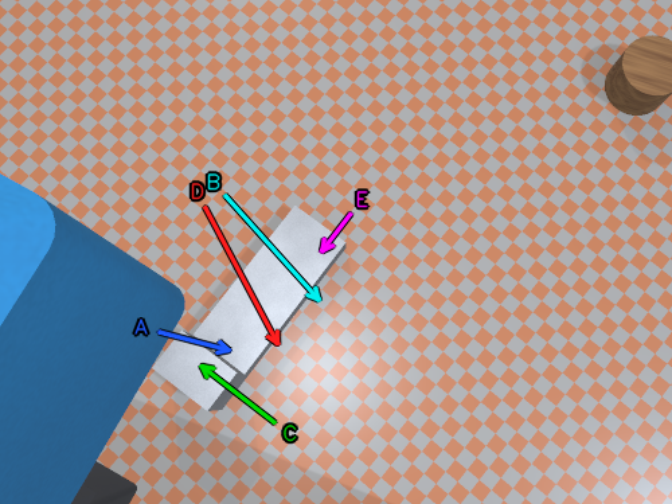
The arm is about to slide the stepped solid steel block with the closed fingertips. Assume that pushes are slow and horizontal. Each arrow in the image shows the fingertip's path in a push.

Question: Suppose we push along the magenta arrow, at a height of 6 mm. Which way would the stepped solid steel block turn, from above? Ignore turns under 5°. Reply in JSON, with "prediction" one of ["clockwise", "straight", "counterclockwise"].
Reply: {"prediction": "straight"}
